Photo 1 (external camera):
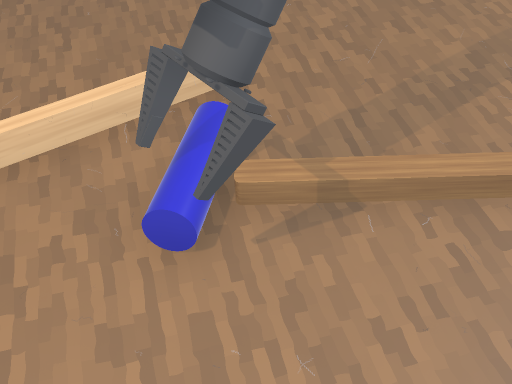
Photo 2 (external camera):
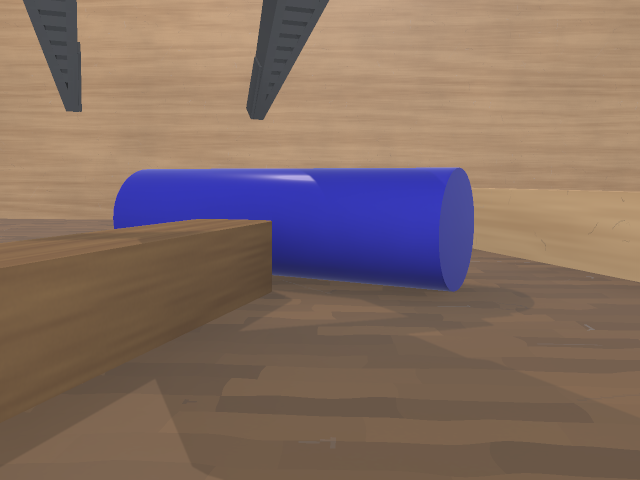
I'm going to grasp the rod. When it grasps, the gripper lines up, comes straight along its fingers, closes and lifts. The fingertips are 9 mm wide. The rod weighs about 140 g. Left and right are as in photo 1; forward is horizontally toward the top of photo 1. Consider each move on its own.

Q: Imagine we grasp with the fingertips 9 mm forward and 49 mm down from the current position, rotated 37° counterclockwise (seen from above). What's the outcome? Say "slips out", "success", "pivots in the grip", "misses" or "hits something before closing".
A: success

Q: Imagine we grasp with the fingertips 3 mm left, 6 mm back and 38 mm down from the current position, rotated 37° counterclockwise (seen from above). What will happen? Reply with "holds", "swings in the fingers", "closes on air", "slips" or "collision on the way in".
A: holds

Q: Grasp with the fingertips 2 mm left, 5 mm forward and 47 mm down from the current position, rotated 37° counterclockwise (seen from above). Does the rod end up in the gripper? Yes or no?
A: Yes

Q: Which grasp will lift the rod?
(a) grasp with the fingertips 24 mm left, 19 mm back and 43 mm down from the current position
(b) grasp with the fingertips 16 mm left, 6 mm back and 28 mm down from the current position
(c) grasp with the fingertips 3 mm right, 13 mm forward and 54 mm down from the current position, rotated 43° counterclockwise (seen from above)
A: (c)

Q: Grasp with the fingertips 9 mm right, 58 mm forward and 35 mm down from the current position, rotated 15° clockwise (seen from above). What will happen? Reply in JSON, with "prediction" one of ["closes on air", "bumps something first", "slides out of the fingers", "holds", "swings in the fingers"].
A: {"prediction": "bumps something first"}

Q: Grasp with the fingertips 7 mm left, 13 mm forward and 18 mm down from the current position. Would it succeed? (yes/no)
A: no

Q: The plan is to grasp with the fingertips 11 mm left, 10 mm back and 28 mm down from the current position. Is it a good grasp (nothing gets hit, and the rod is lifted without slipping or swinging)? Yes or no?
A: No

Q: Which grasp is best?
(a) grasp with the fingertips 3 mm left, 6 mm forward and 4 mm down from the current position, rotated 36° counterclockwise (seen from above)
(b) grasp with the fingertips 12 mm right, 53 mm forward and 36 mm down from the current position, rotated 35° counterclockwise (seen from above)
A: (b)

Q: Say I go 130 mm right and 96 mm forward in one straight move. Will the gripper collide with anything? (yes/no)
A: no
